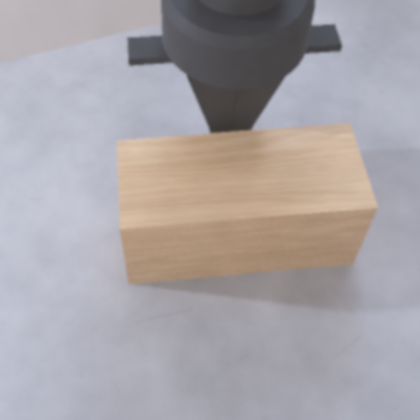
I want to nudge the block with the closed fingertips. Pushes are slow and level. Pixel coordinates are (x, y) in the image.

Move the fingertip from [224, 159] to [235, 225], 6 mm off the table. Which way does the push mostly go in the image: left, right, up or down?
down

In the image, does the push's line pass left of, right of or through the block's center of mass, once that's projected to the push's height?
Through it

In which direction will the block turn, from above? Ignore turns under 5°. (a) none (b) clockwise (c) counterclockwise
a
